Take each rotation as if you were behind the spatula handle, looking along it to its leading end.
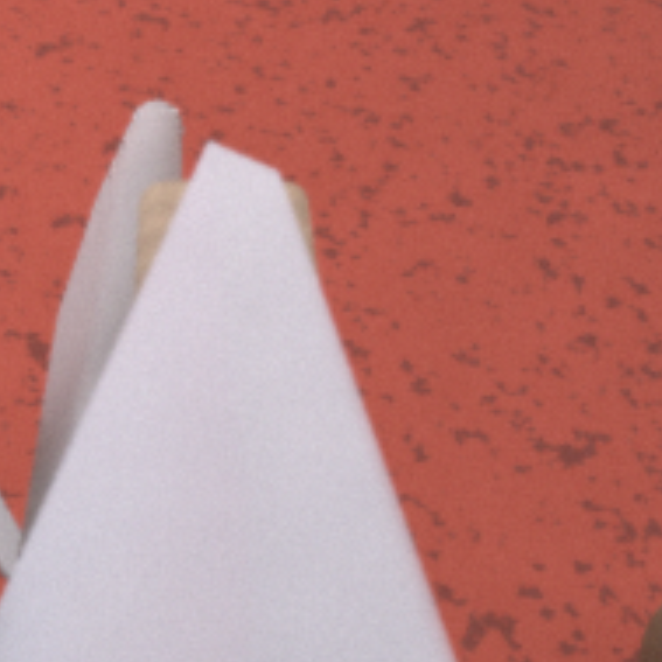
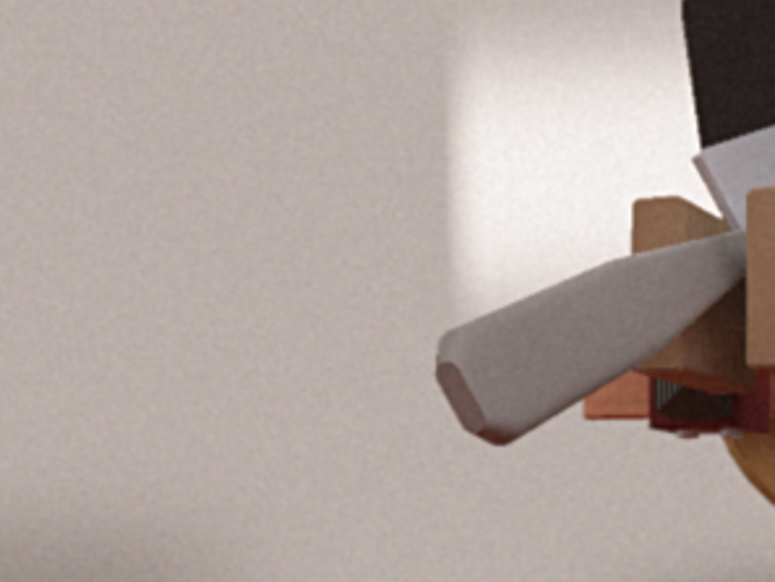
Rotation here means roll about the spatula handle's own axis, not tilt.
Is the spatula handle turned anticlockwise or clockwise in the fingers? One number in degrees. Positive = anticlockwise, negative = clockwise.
-24
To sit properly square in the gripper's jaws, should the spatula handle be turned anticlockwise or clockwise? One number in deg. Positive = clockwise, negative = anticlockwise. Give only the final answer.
-24
